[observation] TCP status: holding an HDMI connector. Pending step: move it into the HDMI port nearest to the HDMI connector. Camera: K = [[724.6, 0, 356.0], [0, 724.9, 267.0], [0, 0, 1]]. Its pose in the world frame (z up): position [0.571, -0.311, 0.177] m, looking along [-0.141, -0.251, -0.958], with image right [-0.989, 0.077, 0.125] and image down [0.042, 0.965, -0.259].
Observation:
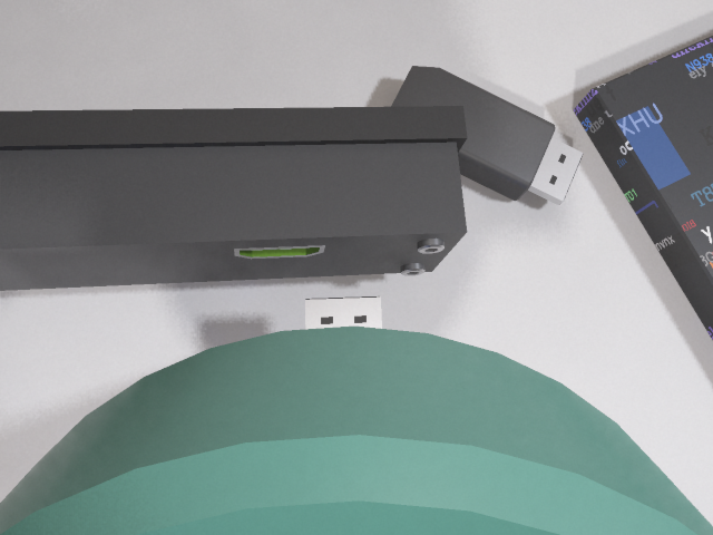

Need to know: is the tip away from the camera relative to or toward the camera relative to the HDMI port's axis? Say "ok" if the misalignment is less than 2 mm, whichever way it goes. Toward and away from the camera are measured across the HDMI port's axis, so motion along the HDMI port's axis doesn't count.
Away
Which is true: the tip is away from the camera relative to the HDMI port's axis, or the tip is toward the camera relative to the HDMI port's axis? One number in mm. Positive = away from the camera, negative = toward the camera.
4.8
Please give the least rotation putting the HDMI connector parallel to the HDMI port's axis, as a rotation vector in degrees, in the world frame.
[1, 0, 2]
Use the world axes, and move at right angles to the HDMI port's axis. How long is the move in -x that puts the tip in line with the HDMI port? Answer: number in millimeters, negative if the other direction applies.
-11.5
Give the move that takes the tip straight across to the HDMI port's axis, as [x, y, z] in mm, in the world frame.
[11.5, 0.0, 3.9]
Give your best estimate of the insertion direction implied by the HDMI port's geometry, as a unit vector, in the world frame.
[0.00, -1.00, 0.00]
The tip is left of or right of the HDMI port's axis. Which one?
Right
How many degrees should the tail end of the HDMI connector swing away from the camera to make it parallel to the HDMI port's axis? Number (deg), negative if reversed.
-1
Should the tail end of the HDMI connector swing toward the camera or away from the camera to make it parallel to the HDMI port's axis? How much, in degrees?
Toward, 1°
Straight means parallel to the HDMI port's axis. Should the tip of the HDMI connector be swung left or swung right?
It should be swung left.
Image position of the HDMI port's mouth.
(279, 252)
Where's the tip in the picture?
(342, 299)
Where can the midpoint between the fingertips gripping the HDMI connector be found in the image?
(346, 397)
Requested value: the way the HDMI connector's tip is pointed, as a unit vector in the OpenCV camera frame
[-0.04, -0.97, 0.24]
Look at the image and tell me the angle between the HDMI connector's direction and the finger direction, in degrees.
65°
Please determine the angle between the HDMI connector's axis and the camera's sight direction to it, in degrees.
79°
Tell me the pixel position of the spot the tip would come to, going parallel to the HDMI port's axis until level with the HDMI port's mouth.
(339, 255)
